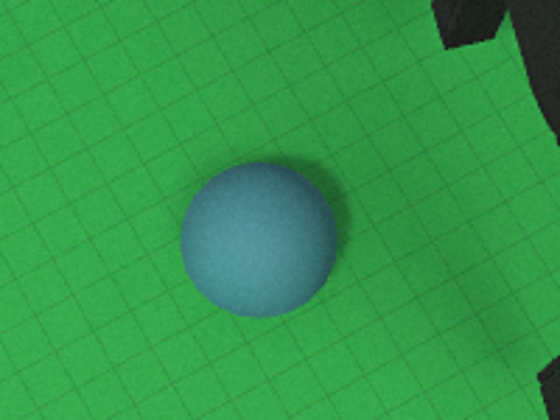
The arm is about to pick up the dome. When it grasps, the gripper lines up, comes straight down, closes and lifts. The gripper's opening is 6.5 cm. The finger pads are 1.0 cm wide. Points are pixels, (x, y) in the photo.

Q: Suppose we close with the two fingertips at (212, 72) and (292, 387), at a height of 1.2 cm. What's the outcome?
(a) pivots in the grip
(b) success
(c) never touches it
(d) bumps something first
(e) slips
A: e
